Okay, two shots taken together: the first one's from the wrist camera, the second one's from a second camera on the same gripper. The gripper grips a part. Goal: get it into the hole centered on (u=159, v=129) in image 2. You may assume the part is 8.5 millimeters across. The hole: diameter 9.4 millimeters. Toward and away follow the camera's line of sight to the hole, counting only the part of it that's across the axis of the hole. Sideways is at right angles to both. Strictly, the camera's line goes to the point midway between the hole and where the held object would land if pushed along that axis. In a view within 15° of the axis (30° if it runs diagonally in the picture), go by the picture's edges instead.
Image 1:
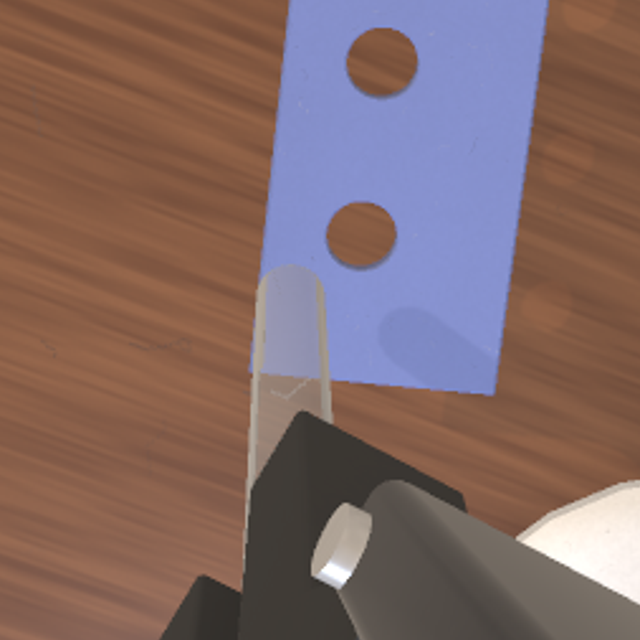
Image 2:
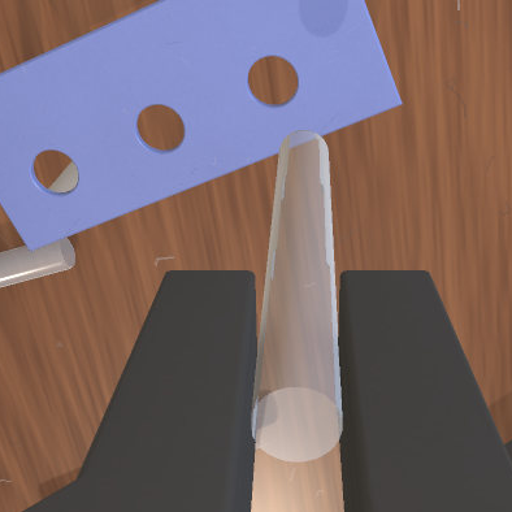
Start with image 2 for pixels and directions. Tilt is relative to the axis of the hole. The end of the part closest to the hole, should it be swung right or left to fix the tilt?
It should be swung right.
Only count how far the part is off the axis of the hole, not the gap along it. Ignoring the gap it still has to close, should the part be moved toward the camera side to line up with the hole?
No
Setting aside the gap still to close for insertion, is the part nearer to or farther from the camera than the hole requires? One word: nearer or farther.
nearer
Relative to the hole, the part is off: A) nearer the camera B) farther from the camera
A
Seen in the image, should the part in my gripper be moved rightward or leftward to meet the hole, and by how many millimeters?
Leftward, 25.5 mm
